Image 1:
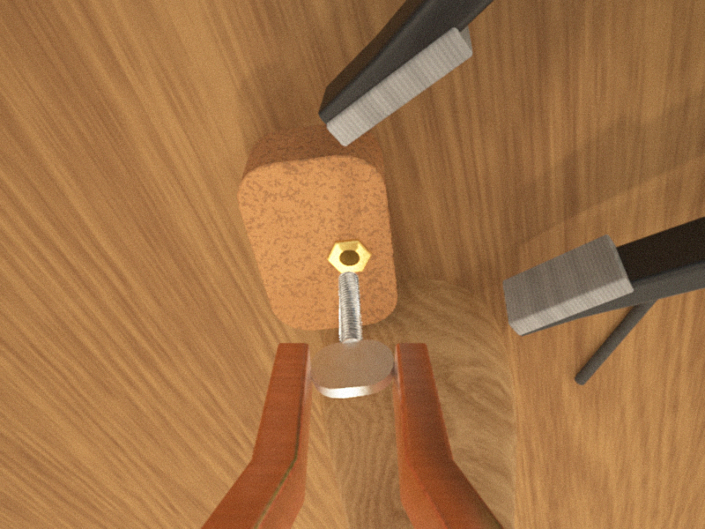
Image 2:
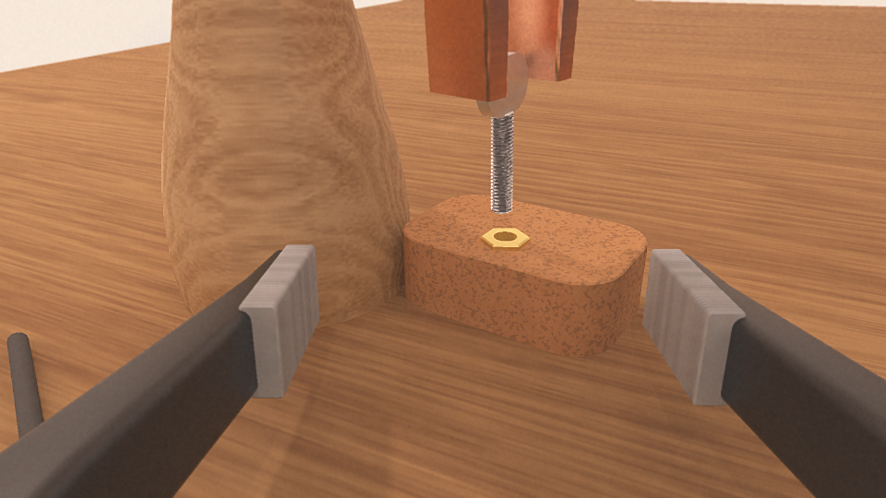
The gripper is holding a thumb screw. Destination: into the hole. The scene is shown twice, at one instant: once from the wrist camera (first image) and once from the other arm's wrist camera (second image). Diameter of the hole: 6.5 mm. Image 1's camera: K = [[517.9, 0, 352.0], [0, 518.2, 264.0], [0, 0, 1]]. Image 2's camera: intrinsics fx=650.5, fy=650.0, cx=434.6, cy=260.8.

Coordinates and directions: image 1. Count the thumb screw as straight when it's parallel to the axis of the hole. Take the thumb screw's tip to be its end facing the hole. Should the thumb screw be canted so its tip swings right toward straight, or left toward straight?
Right

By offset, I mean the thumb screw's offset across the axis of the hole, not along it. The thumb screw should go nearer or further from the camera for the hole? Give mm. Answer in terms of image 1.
Nearer, 2 mm.

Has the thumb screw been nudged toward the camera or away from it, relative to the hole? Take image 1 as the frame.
Away from it
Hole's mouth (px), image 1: (349, 258)
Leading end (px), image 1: (348, 277)
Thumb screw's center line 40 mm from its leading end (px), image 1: (353, 388)
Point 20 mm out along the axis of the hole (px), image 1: (349, 303)
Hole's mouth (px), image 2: (505, 236)
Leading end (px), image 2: (501, 210)
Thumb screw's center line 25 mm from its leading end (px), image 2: (502, 120)
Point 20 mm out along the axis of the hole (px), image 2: (507, 166)
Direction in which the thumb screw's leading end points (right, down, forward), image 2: [0.04, 0.88, 0.47]
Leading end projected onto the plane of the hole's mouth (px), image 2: (500, 234)
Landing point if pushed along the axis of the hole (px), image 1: (348, 262)

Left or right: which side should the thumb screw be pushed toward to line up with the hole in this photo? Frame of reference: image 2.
right
